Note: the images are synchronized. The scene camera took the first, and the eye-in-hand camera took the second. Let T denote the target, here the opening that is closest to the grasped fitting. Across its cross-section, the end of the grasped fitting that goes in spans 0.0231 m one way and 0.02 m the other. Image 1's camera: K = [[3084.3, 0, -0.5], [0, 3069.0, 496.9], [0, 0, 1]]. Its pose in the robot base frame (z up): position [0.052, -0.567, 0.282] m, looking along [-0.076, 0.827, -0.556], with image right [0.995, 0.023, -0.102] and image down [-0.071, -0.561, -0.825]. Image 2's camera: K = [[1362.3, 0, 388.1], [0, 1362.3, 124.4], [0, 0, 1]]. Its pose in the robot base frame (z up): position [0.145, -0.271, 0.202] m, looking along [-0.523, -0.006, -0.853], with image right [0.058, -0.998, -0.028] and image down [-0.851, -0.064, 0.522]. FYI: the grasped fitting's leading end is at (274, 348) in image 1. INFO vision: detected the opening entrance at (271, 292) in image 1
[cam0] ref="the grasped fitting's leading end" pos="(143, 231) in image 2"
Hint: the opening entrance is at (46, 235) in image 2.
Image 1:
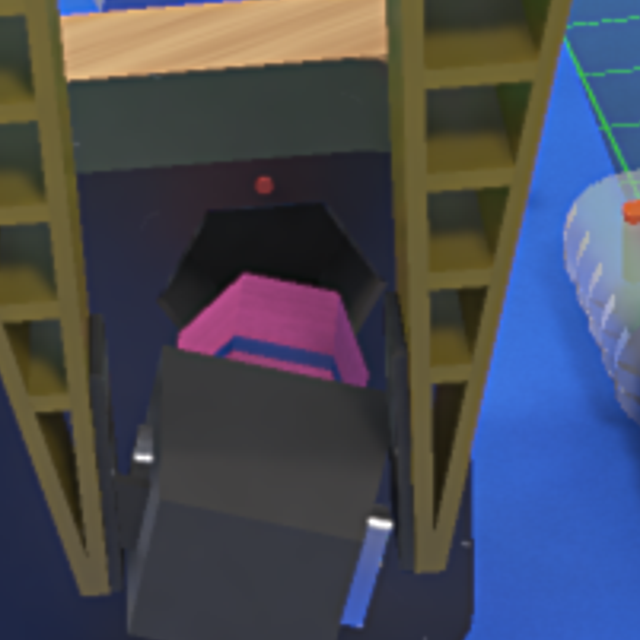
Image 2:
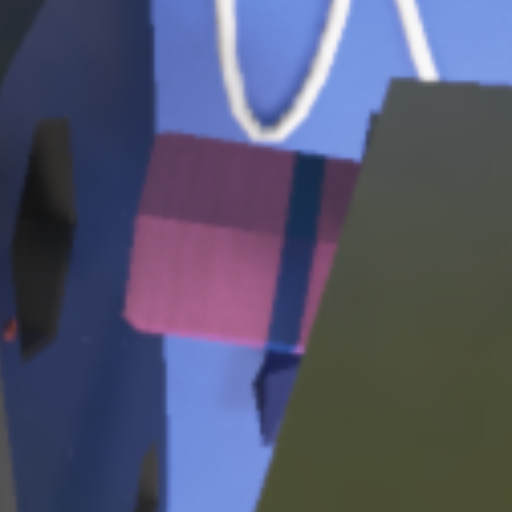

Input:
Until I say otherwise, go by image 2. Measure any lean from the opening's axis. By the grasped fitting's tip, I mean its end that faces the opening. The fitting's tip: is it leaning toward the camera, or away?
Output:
toward
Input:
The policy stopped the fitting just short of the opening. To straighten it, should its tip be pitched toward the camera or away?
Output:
Its tip should be pitched away from the camera.
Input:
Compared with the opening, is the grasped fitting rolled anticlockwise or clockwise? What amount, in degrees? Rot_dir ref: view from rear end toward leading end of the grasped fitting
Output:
clockwise, 15°
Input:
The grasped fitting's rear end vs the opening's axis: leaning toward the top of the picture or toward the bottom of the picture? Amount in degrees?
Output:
down, 5°
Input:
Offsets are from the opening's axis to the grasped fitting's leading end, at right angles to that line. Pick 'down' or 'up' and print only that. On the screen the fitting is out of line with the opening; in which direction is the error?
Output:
up
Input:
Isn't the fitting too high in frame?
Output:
Yes
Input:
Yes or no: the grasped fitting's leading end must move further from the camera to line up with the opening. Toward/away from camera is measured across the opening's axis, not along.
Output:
no
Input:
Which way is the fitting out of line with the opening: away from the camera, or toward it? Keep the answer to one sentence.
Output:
It is out of line away from the camera.
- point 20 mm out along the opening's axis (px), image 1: (279, 377)
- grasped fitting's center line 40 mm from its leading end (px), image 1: (249, 542)
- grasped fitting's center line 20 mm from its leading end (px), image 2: (329, 259)
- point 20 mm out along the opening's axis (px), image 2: (237, 247)
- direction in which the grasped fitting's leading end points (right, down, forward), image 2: [-0.98, -0.16, -0.08]
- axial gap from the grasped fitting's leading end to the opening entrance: 10 mm
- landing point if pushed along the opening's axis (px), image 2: (51, 225)
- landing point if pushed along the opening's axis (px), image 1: (270, 307)
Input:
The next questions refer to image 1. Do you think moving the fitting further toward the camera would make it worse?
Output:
No
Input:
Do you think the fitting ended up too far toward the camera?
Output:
No
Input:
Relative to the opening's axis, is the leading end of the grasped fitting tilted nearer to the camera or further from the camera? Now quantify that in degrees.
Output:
nearer, 1°
